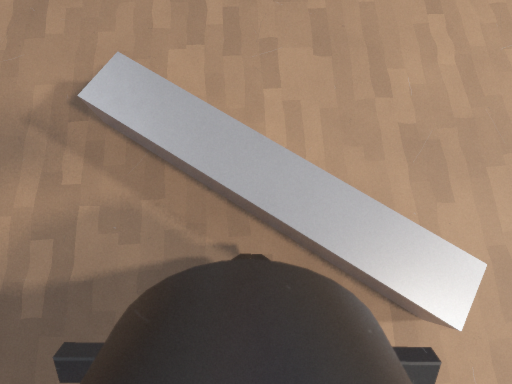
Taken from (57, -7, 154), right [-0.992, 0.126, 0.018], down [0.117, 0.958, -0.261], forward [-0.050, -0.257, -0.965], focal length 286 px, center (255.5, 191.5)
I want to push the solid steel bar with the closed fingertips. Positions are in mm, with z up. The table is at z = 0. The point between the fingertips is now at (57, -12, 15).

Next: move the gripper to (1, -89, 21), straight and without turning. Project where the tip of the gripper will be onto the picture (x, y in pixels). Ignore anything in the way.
(336, 97)

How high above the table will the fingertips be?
21 mm

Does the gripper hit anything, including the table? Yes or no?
Yes

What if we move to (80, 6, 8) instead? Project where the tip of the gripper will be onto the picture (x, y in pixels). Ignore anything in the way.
(206, 302)

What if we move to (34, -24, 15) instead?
(293, 226)
